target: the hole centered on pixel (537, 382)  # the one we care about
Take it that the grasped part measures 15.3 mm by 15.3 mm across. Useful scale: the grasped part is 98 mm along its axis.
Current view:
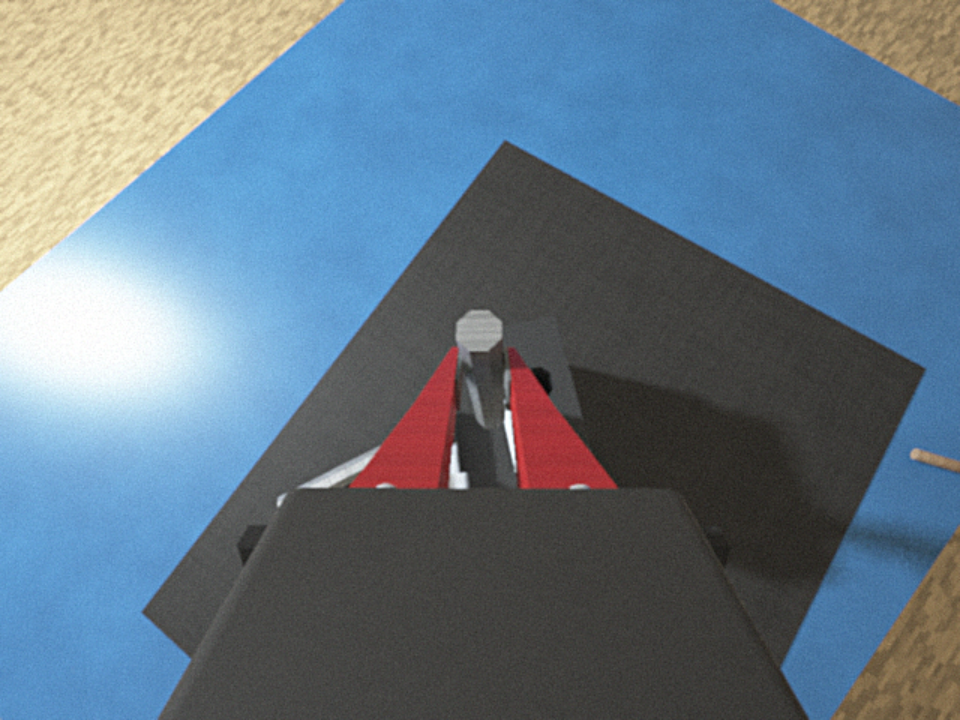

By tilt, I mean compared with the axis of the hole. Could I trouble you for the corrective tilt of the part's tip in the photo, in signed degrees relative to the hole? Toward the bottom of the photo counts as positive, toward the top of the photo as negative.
-9.9°

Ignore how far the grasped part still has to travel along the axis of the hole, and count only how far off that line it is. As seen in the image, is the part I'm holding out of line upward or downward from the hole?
downward

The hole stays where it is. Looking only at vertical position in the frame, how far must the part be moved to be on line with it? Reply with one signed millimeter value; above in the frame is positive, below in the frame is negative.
+17.7 mm

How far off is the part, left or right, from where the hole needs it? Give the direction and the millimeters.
25.7 mm left

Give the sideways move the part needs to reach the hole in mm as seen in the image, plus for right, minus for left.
+25.7 mm
